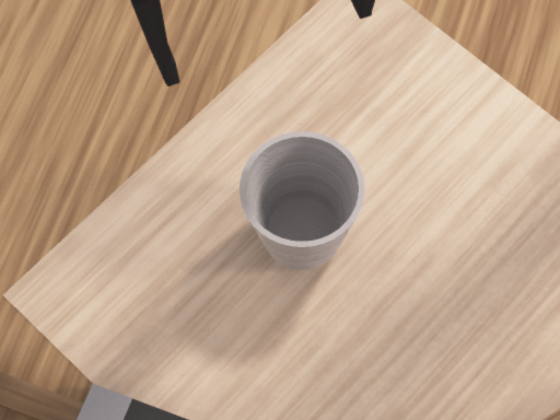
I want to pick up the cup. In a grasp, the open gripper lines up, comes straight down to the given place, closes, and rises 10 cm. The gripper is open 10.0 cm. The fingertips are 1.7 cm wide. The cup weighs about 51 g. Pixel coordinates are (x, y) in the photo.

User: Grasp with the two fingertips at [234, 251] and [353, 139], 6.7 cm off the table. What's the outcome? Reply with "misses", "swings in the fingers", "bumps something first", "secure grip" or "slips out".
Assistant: secure grip
